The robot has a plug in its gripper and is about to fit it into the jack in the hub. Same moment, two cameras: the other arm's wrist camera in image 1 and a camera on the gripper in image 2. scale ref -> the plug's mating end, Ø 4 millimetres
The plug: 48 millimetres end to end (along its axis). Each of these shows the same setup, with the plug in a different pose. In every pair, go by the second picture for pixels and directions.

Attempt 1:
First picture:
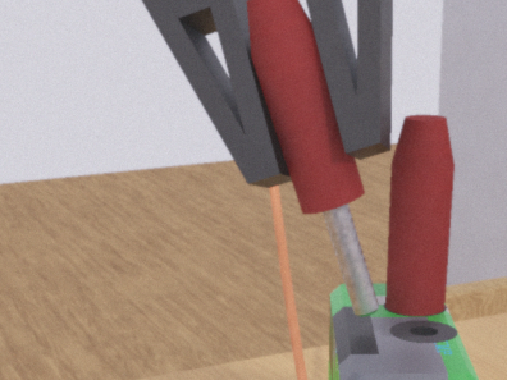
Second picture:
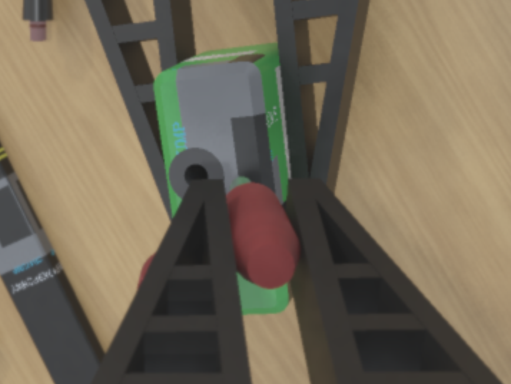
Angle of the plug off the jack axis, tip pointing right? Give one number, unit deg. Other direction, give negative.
-18

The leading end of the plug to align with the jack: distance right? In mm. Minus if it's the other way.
-9

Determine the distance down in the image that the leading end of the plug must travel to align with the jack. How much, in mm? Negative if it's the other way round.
-1

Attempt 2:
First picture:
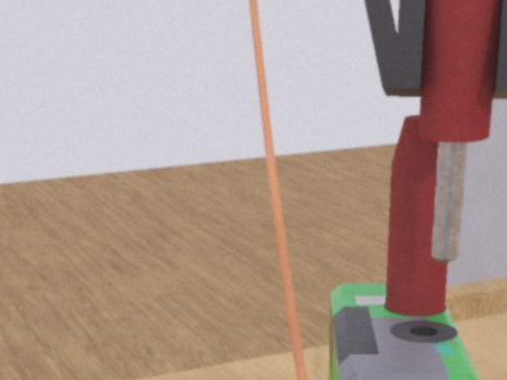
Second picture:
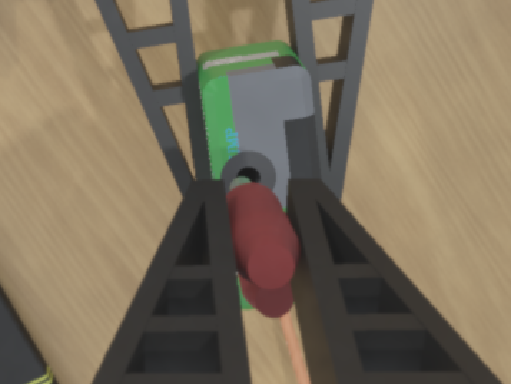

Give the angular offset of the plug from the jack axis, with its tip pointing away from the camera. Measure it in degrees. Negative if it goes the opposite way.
+4

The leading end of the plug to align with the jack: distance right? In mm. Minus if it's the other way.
+2

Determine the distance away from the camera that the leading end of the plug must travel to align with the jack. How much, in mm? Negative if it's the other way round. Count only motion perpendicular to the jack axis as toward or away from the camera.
+3

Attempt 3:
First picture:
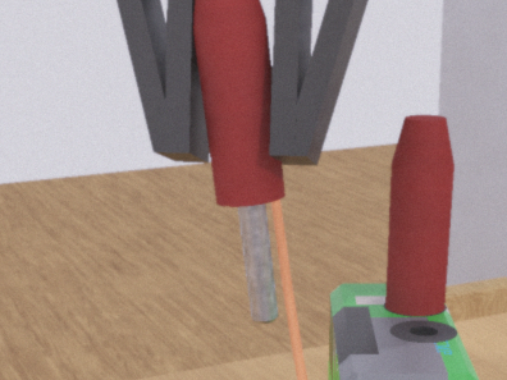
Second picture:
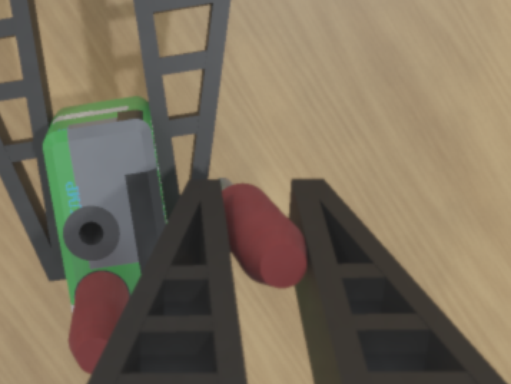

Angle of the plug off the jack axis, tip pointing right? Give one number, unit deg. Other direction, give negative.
-6

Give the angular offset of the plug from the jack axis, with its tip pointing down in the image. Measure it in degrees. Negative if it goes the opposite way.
0

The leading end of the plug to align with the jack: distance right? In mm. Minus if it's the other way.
-23

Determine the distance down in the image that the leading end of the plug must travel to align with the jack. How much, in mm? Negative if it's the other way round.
+9

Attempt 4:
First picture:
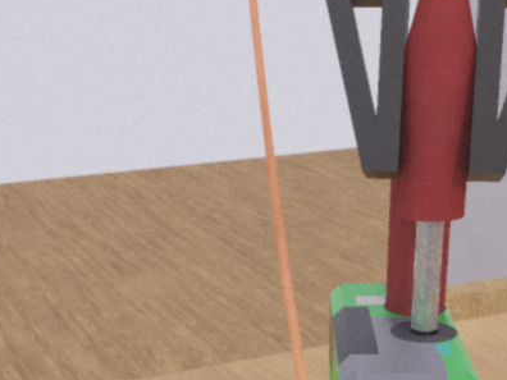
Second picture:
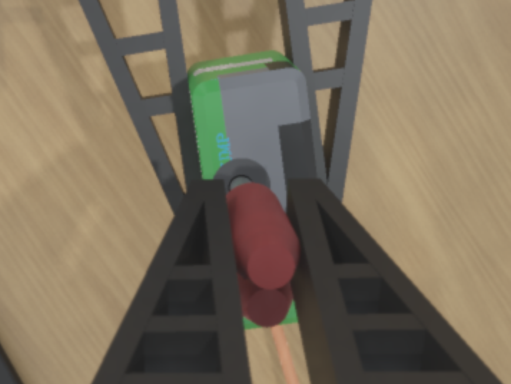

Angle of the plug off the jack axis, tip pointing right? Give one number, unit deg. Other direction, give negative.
0

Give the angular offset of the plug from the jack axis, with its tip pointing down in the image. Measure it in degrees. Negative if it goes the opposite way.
0

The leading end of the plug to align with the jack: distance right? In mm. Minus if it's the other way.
0

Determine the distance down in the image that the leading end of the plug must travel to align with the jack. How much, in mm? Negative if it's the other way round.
0

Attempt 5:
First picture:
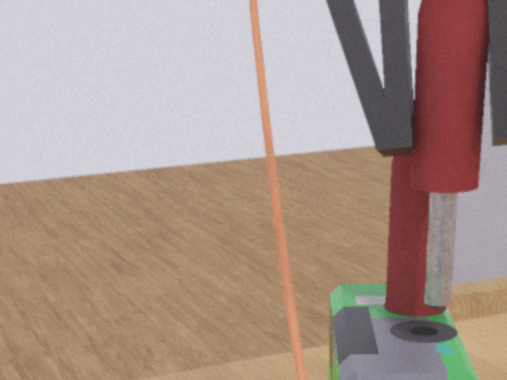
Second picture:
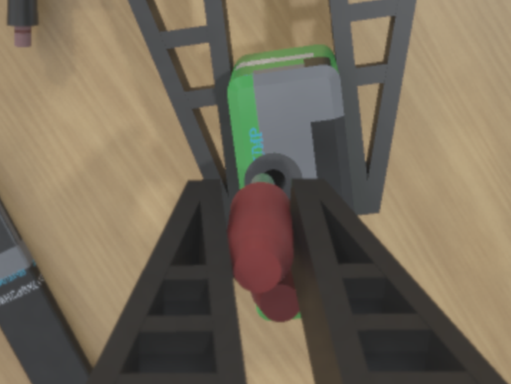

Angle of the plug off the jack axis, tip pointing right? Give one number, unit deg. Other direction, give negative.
0

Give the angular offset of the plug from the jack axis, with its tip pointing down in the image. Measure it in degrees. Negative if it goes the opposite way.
0

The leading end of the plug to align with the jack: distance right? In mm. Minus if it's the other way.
+2

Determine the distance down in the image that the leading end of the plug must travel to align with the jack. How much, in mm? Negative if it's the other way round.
+1
